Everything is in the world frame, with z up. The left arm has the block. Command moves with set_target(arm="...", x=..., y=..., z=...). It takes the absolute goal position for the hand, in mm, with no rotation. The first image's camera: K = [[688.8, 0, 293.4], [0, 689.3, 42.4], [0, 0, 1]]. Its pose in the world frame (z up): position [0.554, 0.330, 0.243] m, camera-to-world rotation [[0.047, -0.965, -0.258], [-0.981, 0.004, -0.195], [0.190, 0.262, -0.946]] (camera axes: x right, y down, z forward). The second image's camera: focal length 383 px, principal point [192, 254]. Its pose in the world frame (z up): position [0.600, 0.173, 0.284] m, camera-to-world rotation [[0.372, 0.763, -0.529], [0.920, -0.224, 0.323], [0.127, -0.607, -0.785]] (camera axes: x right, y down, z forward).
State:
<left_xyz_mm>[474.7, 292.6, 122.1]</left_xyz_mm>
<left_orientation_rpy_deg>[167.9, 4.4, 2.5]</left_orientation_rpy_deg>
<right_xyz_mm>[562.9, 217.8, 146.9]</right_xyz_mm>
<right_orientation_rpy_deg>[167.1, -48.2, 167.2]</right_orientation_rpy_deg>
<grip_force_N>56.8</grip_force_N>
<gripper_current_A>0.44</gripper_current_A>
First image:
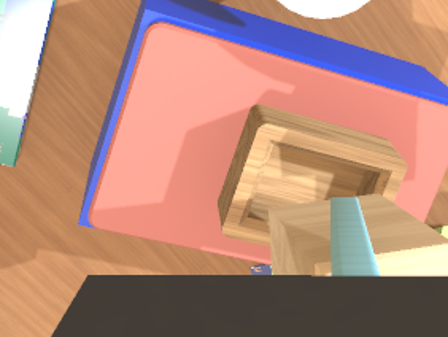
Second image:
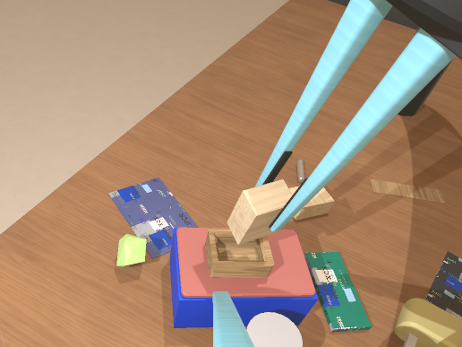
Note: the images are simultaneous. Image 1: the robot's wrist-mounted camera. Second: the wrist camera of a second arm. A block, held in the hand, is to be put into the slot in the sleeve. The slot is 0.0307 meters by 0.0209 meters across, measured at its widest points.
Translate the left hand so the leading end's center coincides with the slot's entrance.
set_target(arm="left", x=474.2, y=290.6, z=103.0)
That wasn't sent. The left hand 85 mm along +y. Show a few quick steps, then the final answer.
Now at [474.7, 292.6, 122.1]
Move by [0.0, 85.0, 0.0]
x: 474.7 + 0.0 = 474.7
y: 292.6 + 85.0 = 377.6
z: 122.1 + 0.0 = 122.1
=> set_target(arm="left", x=474.7, y=377.6, z=122.1)
